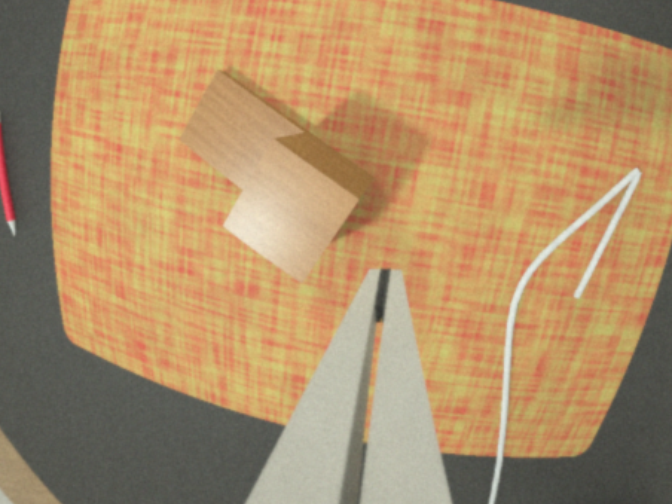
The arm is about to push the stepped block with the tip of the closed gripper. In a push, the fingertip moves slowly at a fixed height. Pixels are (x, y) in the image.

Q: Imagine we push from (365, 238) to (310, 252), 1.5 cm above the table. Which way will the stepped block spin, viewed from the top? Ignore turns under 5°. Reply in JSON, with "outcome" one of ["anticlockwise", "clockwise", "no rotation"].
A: {"outcome": "clockwise"}
